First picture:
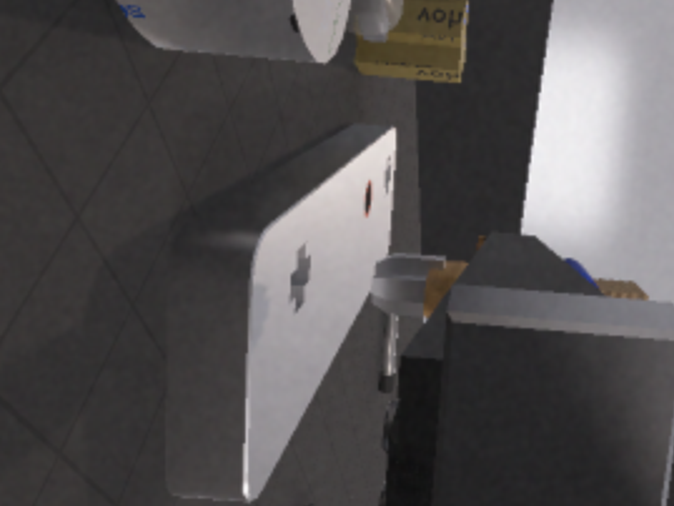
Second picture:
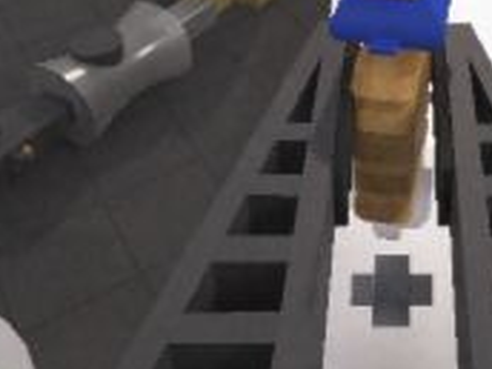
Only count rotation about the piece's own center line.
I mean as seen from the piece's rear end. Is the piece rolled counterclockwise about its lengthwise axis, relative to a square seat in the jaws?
no
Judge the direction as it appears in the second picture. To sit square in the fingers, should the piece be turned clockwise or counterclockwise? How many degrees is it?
counterclockwise, 9°
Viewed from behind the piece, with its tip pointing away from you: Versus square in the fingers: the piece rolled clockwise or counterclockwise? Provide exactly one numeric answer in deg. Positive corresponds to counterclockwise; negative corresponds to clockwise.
-9
